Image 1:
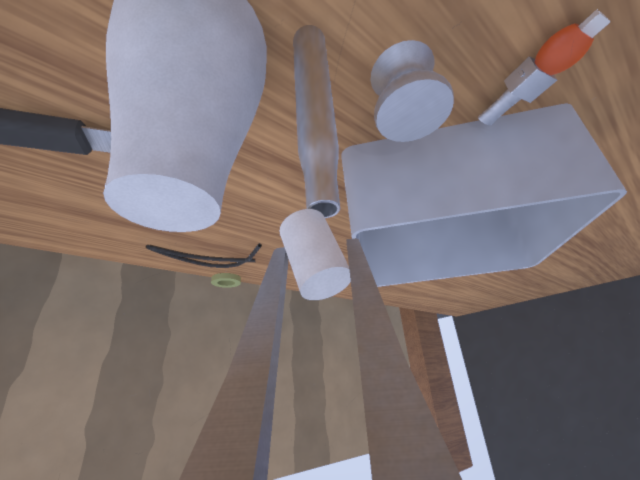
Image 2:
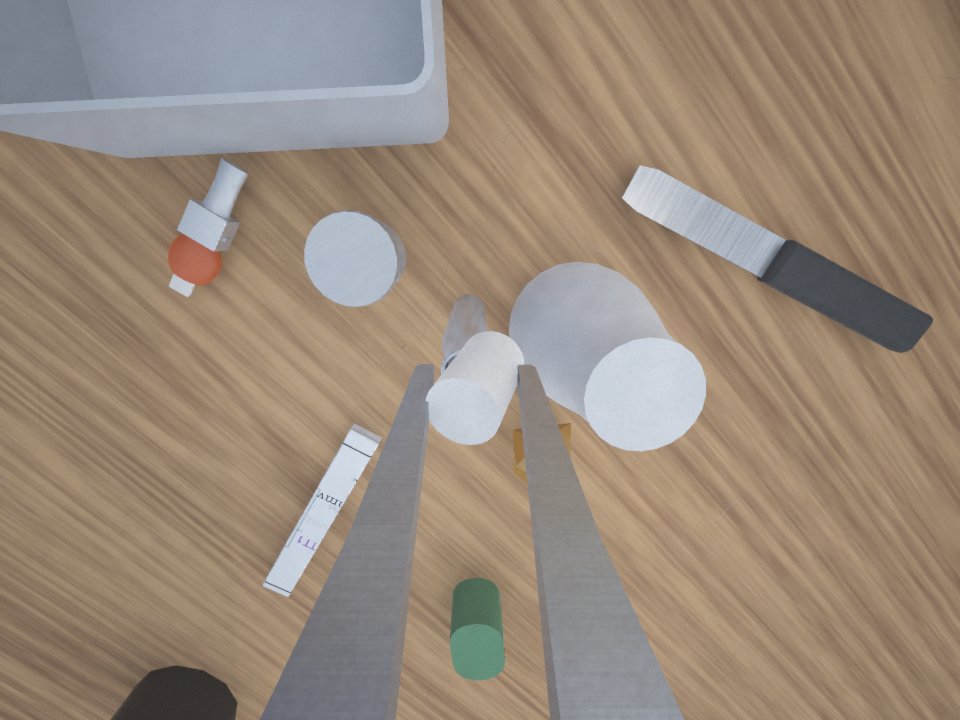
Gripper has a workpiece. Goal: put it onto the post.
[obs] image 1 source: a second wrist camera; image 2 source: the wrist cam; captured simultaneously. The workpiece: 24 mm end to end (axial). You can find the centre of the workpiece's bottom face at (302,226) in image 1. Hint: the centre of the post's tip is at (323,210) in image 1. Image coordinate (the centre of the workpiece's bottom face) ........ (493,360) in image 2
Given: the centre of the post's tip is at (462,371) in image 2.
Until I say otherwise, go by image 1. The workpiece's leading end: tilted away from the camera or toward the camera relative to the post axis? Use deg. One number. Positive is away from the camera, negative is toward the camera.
+13
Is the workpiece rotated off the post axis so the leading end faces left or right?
left
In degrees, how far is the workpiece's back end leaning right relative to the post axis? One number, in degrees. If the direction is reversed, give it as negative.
+15
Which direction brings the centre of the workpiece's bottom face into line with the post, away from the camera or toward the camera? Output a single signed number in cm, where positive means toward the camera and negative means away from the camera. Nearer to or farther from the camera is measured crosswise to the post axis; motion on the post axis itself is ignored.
+0.49
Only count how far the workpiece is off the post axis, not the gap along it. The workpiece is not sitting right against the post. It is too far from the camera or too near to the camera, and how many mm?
Too far from the camera, by 4.9 mm.
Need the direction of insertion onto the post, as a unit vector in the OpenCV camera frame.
[-0.07, -0.89, 0.45]
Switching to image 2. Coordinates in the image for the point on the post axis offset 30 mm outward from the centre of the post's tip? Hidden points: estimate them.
(456,419)
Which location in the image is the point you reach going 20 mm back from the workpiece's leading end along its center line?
(468,401)
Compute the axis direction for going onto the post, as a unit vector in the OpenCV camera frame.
[-0.01, -0.29, 0.96]
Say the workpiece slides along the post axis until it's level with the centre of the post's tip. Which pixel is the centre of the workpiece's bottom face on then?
(492,356)
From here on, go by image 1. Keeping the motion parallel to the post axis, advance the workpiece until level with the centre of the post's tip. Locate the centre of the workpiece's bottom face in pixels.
(302,219)
